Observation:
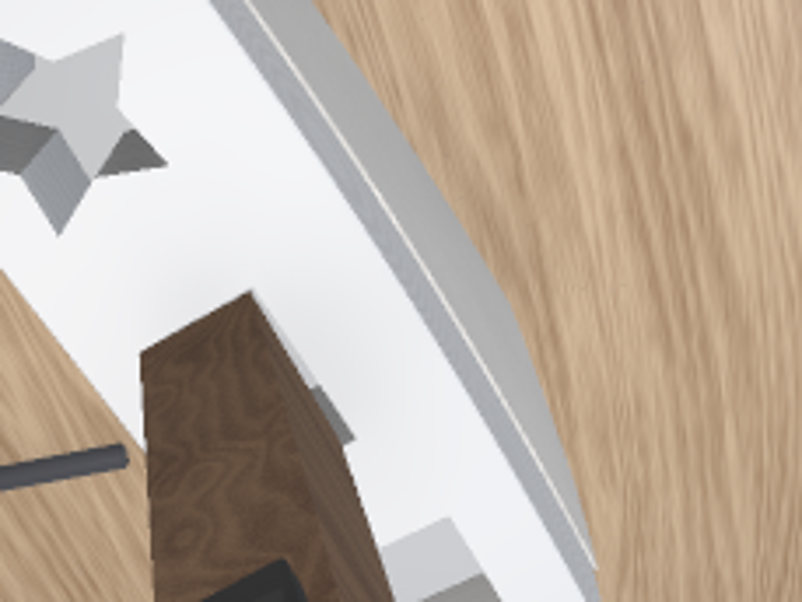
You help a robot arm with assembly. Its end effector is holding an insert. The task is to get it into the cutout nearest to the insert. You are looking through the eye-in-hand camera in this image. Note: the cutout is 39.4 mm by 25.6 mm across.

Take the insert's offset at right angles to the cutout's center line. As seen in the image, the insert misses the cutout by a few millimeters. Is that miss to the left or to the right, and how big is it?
To the left, 2.0 mm
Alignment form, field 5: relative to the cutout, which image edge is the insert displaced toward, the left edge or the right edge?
Left edge
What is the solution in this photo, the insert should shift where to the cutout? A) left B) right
B
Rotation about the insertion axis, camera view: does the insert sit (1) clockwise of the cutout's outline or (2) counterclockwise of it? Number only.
1
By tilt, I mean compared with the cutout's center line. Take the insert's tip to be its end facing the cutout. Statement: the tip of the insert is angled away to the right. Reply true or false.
false
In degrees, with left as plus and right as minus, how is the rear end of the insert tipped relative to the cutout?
-10°
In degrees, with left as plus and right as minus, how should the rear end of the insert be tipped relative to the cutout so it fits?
+10°
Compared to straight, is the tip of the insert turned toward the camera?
No
